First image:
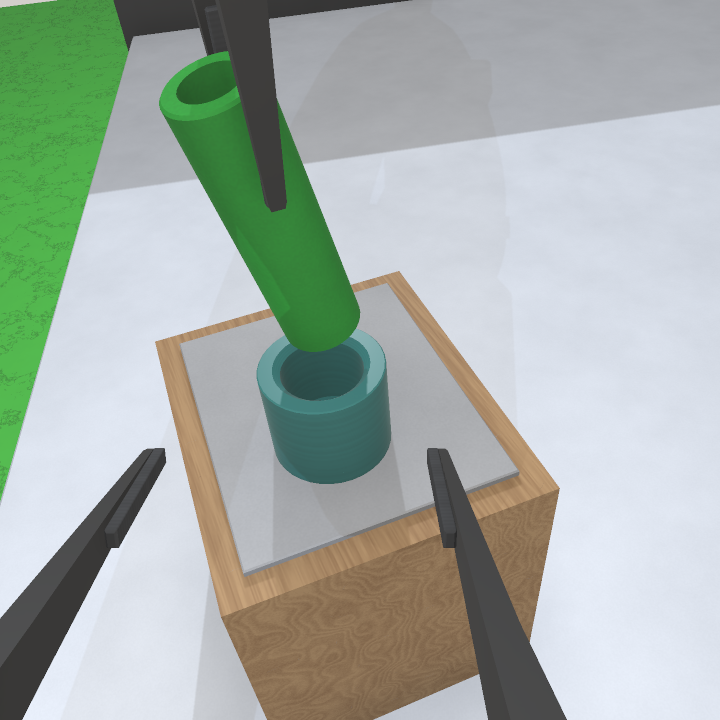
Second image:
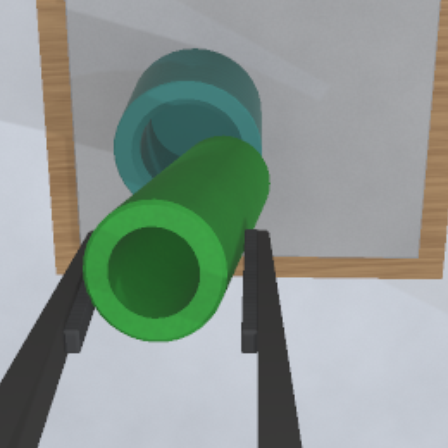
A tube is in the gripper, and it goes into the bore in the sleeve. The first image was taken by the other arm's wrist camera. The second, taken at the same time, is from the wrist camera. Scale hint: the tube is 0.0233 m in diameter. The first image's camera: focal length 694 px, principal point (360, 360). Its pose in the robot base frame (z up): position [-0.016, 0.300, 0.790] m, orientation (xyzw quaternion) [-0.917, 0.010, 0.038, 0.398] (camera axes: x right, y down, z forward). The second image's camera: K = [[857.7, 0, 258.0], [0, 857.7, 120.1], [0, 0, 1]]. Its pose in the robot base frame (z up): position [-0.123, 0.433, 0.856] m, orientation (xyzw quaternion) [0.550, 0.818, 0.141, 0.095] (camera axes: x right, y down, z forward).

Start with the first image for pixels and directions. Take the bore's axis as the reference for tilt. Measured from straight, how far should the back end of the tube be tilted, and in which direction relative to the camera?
9°, away from the camera
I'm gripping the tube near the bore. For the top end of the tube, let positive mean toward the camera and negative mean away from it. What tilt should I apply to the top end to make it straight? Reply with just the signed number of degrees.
-9
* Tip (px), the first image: (322, 319)
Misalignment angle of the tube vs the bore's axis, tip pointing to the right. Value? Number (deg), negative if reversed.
11
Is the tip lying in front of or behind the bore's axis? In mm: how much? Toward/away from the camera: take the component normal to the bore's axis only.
10.2 mm behind
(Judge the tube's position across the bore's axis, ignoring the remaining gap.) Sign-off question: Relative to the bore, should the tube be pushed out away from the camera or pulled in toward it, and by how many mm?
In toward the camera, 10.2 mm
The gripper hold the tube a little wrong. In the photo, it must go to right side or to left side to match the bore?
Left side
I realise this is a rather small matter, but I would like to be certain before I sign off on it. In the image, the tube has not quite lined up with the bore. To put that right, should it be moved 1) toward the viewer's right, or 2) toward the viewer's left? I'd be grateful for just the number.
2
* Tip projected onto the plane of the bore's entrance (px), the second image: (224, 168)
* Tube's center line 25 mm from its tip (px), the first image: (294, 261)
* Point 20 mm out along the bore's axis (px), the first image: (312, 312)
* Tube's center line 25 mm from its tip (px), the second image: (207, 202)
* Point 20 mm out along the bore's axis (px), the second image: (181, 183)
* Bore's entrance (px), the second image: (187, 152)
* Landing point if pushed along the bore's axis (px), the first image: (325, 341)
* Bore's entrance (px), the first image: (321, 365)
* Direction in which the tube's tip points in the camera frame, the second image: [0.10, -0.11, 0.99]
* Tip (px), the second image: (223, 182)
